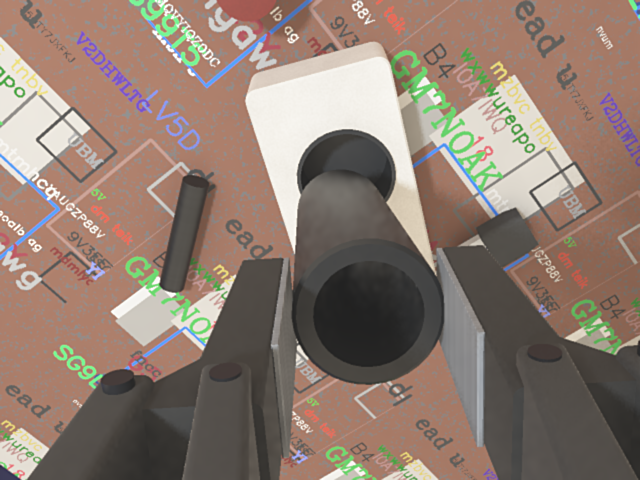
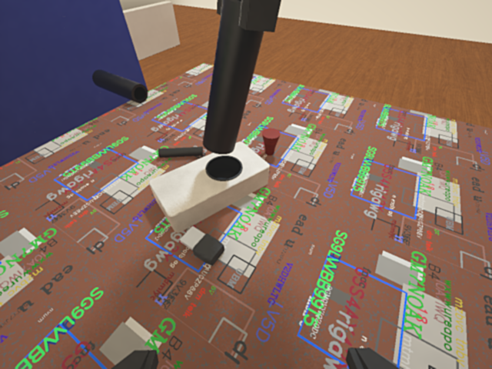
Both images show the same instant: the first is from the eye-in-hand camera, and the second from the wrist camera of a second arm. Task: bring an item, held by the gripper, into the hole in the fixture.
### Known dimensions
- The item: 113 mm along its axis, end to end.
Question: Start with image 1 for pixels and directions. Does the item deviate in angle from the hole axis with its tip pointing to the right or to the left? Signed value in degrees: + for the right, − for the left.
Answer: -2
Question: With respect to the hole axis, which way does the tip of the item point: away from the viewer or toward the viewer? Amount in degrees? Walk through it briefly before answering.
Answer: If it were straight, the item would be seen about 26° from end-on
It's seen about 11° from end-on
Its back end leans 26 - 11 = 15° toward the viewer, so its tip points away from the viewer
Answer: 15° away
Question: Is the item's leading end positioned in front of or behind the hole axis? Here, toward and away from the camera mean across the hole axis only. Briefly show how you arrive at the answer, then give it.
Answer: Image 1: tip at [340, 212], hole at [346, 177]
Image 2: tip at [218, 145], hole at [224, 167]
Let g be the gap along the axis, d the offset away from image 1's camera, and s the offset to the right in image 1
s ≈ -3.6 mm
In image 1 it looks 12.2 mm out along the axis: 0.39 g + 0.92 d + 0.02 s = 12.2
In image 2 it looks 21.9 mm out along the axis: 0.74 g - 0.22 d - 0.63 s = 21.9
Solving: g = 27.1 mm, d = 1.9 mm
Answer: Behind
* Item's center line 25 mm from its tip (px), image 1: [344, 226]
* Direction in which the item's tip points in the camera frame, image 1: [-0.02, -0.22, 0.97]
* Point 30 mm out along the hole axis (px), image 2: [221, 143]
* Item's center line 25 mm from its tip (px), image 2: [223, 121]
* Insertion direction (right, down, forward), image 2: [0.00, 0.69, 0.72]
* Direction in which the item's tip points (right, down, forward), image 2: [-0.24, 0.73, 0.64]
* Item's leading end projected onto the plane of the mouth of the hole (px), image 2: [221, 165]
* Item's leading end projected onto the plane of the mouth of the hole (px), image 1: [337, 183]
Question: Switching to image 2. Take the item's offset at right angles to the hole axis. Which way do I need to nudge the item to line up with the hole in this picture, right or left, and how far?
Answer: Right, 3.0 mm
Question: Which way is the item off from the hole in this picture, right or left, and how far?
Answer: Left, 3.0 mm
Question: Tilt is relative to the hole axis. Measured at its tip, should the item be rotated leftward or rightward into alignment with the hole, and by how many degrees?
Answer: Rightward, 15°
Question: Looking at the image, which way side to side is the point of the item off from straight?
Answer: Left
